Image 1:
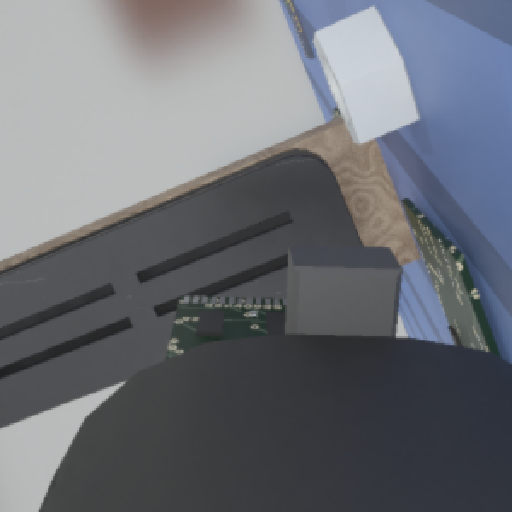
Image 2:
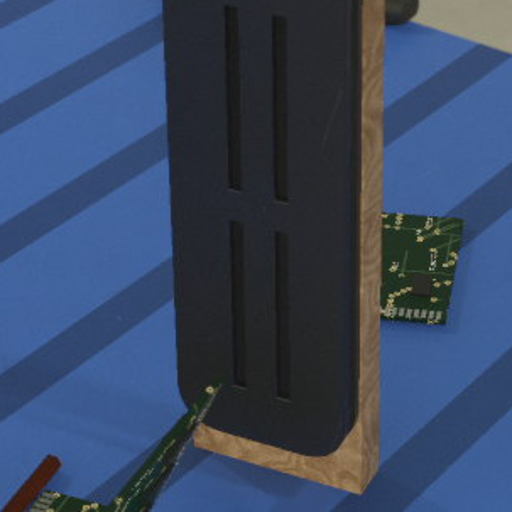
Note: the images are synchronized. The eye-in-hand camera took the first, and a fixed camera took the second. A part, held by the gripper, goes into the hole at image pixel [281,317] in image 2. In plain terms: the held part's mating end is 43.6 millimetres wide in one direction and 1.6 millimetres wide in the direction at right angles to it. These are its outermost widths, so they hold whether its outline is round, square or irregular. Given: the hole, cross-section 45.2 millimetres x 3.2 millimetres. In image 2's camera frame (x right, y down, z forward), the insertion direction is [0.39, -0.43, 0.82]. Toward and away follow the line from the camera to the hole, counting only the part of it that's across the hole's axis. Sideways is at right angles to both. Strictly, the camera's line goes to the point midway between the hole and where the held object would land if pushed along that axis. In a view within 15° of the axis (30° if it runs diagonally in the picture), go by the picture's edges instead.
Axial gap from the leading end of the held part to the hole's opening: 32 mm
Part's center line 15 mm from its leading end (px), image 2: [152, 481]
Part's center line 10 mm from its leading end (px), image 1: [279, 320]
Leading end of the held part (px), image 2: [186, 440]
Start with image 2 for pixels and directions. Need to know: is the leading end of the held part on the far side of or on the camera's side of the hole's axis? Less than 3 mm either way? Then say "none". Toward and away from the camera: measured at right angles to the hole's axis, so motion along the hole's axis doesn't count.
Far side
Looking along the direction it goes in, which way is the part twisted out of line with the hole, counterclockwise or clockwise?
It's twisted 24.7° clockwise out of line.
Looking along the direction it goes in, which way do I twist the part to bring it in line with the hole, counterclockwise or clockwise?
Twist it 24.7° counterclockwise.
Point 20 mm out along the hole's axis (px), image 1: [208, 275]
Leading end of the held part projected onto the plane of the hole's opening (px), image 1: [272, 253]
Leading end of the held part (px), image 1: [277, 301]
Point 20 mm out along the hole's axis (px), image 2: [241, 366]
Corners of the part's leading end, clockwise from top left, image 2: [218, 375], [224, 380], [156, 502], [150, 498]
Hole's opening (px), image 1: [213, 248]
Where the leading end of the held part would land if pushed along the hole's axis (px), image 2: [252, 361]
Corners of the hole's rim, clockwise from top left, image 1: [136, 273], [288, 211], [292, 222], [141, 283]
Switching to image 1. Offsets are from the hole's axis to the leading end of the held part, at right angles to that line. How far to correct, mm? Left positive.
16 mm
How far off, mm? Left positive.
-16 mm
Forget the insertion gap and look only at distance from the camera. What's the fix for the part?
Move it toward the camera.
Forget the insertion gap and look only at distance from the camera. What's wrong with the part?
Too far from the camera.
